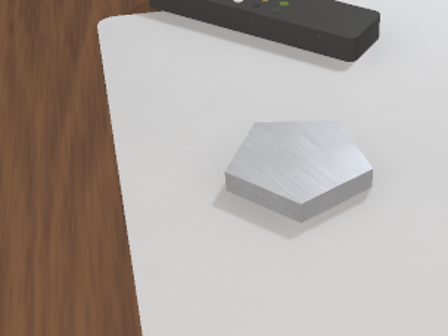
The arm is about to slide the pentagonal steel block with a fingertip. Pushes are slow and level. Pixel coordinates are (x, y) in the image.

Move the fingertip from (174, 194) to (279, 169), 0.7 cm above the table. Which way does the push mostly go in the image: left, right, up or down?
right

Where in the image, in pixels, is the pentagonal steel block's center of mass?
(299, 165)

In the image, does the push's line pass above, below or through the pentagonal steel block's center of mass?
Through it

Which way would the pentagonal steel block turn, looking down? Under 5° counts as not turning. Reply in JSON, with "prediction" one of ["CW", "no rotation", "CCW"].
{"prediction": "no rotation"}
